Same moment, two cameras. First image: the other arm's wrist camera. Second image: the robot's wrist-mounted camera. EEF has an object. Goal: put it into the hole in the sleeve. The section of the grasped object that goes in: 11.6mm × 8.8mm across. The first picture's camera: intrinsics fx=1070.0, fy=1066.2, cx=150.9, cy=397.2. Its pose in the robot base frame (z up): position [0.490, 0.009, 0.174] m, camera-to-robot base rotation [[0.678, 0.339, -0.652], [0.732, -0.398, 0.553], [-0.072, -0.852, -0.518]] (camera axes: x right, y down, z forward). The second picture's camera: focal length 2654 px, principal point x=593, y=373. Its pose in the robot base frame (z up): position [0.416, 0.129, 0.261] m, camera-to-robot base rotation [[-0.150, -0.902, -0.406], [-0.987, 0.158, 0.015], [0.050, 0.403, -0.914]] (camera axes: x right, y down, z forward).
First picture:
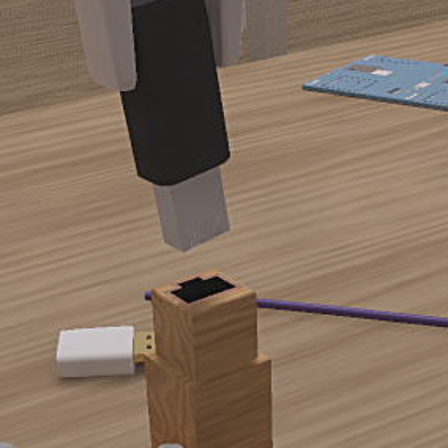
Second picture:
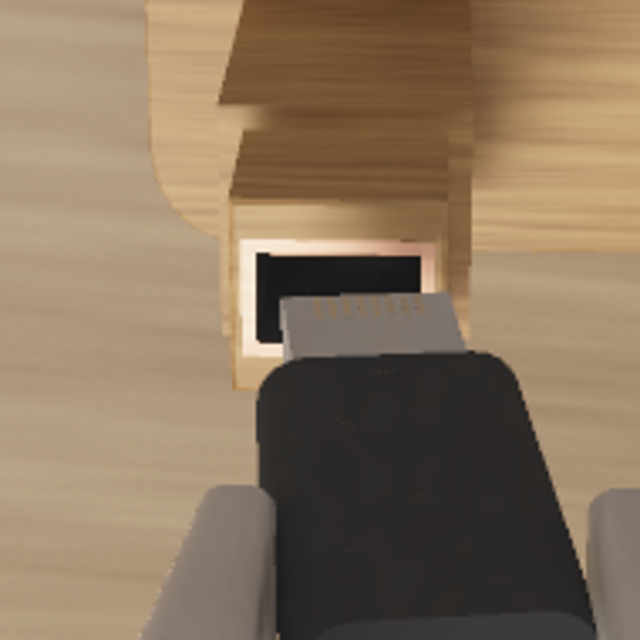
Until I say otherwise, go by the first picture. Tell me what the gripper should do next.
Swing the object's tail end 7 deg right and 2 deg away from the camera, pivoting on its leading end. Shift the object 0.6 mm right and 3.5 mm away from the camera. Then push it straight in.
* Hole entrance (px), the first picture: x=202, y=289
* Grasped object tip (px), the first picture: x=197, y=237
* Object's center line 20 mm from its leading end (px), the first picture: x=179, y=143
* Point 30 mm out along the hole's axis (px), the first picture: x=195, y=150
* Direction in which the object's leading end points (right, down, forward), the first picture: [0.19, 0.82, 0.54]
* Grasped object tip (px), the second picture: x=365, y=336
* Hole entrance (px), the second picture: x=338, y=299
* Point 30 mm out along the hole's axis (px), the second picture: x=320, y=474
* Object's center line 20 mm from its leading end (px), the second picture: x=395, y=468
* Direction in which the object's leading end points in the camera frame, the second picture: [-0.17, -0.43, 0.89]
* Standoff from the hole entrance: 13.3 mm
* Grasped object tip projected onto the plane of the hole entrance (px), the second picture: x=370, y=266
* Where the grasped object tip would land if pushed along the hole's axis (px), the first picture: x=200, y=297

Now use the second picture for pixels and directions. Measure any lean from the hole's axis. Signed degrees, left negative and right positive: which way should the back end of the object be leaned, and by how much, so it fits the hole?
-7°

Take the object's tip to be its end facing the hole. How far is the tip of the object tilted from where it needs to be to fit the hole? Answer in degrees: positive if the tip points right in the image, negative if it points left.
-7°

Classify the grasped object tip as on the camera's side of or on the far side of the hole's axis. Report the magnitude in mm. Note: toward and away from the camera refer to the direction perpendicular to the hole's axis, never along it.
2.8 mm to the camera's side

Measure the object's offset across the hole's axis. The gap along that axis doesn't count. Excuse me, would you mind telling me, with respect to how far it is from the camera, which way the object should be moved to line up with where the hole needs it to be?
Farther from the camera
